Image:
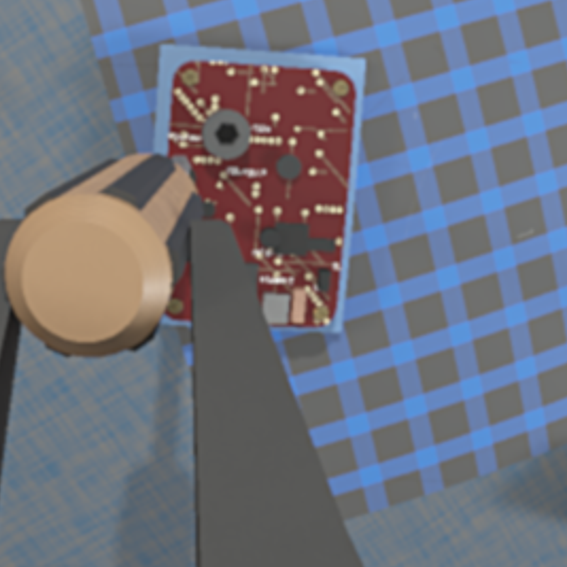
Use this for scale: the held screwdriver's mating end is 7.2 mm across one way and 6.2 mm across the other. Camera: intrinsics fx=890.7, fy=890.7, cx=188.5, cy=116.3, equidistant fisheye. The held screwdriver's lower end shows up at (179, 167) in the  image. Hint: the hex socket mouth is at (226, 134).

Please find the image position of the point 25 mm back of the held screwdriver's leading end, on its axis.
(172, 175)

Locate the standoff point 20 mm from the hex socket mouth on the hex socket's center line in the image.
(231, 140)

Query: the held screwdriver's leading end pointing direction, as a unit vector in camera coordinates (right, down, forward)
[0.07, -0.04, 1.00]

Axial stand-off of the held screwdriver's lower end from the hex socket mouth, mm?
Unclear from nearly end-on: roughly 0 to 10 mm. A side view would settle it.

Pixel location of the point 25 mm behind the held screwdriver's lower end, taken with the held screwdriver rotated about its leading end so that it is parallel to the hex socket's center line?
(180, 178)

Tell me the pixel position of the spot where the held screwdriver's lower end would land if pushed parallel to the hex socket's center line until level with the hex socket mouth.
(179, 164)

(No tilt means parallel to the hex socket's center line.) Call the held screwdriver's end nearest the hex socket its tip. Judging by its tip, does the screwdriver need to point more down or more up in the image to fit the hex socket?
up

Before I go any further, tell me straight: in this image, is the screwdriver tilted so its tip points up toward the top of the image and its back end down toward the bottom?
No

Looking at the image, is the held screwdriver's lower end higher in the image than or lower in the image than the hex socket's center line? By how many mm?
Lower, 8.9 mm

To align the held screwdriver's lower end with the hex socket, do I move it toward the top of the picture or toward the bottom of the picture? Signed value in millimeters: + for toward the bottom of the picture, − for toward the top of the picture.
-8.9

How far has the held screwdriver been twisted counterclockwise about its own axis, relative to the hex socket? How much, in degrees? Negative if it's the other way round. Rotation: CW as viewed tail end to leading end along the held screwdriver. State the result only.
4

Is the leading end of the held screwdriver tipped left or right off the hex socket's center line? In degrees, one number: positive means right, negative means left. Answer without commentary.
5
